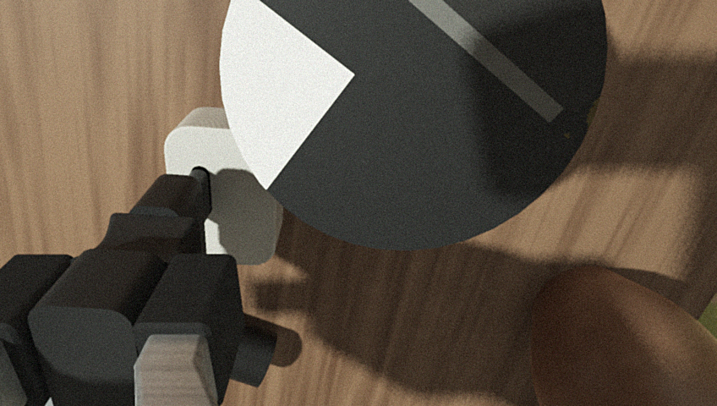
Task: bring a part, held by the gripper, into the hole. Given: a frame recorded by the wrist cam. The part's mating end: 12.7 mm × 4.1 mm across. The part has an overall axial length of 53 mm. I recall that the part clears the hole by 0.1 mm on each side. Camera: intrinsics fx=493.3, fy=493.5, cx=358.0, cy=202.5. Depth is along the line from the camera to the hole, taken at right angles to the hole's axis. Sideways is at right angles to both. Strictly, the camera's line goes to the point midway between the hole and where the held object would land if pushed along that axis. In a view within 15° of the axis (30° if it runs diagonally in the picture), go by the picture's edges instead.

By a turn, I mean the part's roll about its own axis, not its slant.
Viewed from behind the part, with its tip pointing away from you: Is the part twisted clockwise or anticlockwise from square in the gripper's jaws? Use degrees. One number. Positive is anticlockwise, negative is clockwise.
-5
